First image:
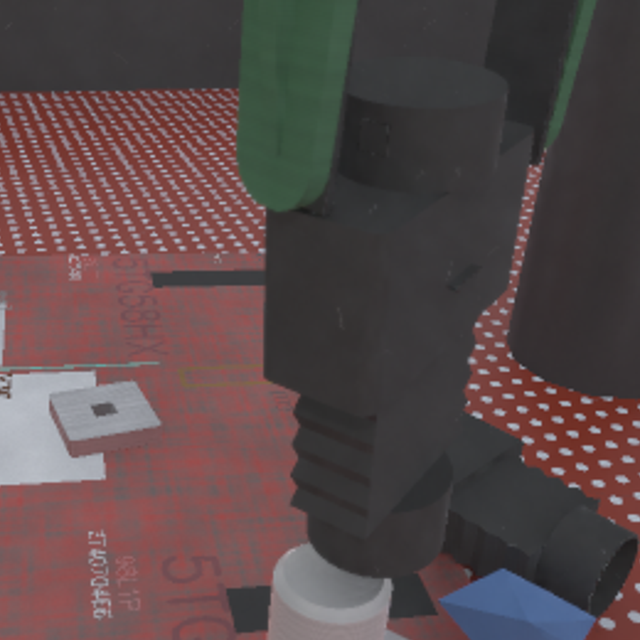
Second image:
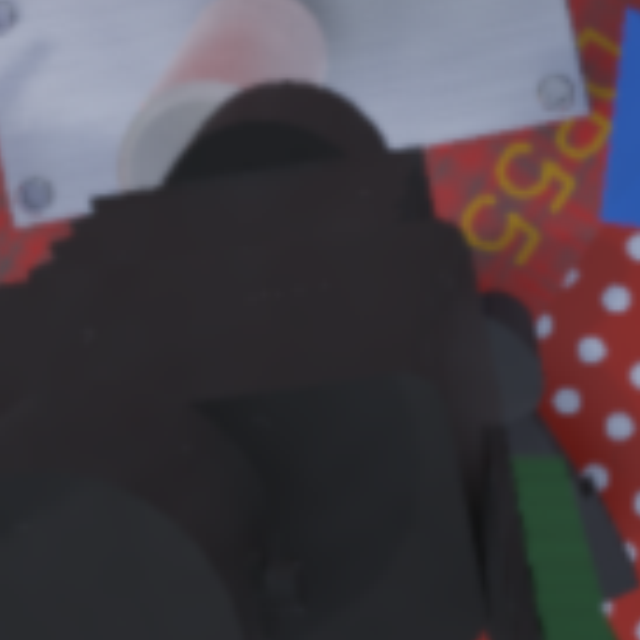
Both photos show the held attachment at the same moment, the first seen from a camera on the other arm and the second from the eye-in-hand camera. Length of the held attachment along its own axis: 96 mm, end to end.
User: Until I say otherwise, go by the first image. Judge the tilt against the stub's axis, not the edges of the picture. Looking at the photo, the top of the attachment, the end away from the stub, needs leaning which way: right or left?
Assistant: right
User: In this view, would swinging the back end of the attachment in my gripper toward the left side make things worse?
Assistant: Yes
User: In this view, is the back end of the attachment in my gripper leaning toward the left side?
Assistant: Yes
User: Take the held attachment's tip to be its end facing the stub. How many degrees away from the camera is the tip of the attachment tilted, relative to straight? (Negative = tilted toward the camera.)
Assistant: 4°
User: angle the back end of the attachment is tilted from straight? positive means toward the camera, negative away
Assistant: +4°
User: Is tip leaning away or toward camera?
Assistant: away
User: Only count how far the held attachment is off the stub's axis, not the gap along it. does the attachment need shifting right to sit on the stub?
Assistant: no
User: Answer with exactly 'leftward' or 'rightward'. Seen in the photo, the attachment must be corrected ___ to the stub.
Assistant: leftward
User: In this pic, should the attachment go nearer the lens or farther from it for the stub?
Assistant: Nearer
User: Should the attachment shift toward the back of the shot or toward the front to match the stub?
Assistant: Toward the front
